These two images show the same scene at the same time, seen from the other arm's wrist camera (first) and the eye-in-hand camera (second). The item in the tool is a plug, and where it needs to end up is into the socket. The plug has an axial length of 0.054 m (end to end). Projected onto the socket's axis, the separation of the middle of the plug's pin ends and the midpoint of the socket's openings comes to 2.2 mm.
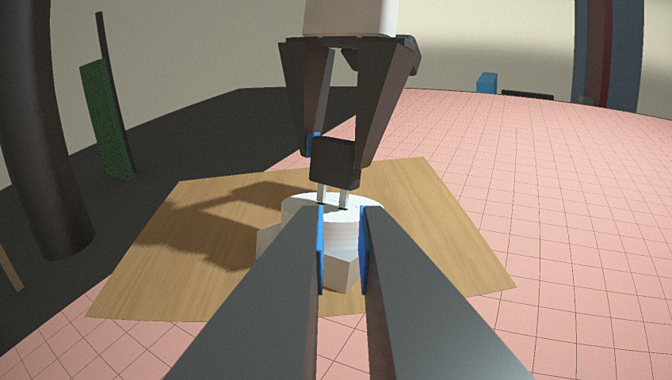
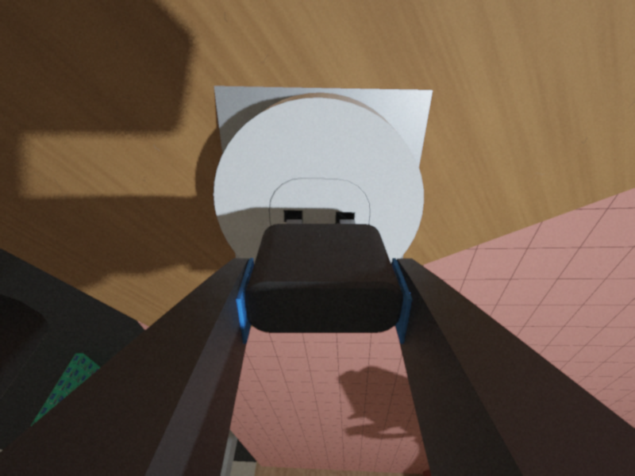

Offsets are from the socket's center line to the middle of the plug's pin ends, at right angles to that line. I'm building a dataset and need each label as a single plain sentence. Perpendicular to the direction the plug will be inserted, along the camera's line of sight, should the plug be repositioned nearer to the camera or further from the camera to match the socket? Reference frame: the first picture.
It should be repositioned further from the camera.
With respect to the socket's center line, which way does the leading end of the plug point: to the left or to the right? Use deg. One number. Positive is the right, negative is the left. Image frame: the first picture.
-2
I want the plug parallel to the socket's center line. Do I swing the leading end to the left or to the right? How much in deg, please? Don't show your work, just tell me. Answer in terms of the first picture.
Right, 2°
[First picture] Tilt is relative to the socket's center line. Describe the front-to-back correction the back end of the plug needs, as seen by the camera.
Leaning away from the camera
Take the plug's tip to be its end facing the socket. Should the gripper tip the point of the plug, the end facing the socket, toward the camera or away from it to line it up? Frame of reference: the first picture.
Toward the camera
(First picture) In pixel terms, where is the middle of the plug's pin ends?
(331,204)
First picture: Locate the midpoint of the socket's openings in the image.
(331,206)
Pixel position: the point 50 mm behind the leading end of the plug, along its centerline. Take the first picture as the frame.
(337,144)
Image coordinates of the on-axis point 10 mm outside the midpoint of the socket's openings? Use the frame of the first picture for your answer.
(332,194)
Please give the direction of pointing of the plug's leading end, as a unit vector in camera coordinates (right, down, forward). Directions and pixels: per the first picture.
[-0.10, 0.96, 0.26]
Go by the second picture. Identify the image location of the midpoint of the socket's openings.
(319,217)
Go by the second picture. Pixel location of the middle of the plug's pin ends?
(320,223)
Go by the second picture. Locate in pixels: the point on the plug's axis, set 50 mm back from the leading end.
(323,302)
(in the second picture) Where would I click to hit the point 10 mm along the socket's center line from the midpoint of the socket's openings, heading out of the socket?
(318,228)
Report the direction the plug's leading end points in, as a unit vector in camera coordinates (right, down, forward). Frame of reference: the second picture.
[0.00, -0.49, 0.87]
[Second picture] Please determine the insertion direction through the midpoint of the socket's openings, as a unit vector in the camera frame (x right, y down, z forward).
[0.05, -0.49, 0.87]
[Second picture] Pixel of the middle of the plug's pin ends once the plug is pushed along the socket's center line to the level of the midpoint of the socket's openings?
(321,221)
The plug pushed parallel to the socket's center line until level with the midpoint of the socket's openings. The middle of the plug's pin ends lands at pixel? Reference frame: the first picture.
(331,206)
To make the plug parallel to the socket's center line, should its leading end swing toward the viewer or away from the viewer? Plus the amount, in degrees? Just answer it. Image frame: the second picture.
0°
